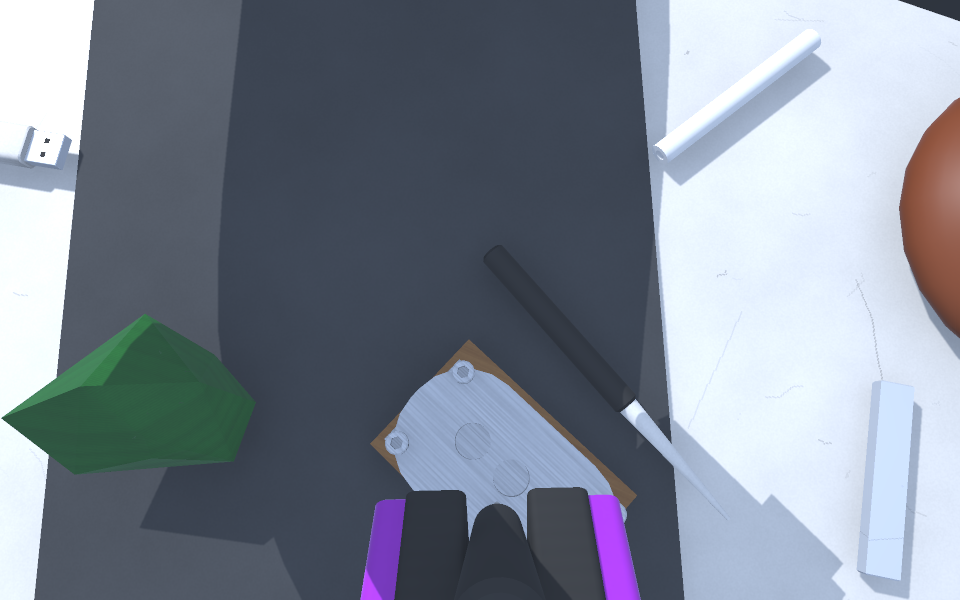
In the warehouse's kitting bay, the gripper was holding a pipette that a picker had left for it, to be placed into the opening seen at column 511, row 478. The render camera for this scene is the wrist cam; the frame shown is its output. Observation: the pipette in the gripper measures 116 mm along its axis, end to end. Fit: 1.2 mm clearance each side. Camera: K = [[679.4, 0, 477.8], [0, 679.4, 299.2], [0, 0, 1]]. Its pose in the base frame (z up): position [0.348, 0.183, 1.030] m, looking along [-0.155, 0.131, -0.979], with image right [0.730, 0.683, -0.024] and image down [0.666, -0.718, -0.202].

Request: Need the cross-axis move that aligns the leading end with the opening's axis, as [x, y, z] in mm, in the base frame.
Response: [-1.6, 7.1, 0.0]
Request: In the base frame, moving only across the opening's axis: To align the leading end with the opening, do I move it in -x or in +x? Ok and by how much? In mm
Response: -x, 1.6 mm
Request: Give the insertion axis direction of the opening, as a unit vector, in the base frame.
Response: [0.00, 0.00, -1.00]
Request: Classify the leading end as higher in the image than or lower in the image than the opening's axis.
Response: lower
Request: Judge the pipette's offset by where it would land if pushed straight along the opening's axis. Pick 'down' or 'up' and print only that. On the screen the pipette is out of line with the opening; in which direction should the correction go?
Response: up
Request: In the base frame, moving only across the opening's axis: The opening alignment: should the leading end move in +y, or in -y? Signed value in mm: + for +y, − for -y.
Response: 7.1
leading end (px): (496, 504)
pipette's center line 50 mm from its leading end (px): (497, 530)
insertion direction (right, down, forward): [0.02, 0.20, 0.98]
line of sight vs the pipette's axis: 5°
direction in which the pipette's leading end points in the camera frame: [0.02, 0.20, 0.98]
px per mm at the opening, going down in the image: 4.1
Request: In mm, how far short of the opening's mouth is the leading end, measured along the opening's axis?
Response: Unclear from nearly end-on: roughly 0 to 4 mm. A look from the side would help.
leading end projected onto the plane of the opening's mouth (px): (496, 504)
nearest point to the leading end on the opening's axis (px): (511, 478)
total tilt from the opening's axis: 0°
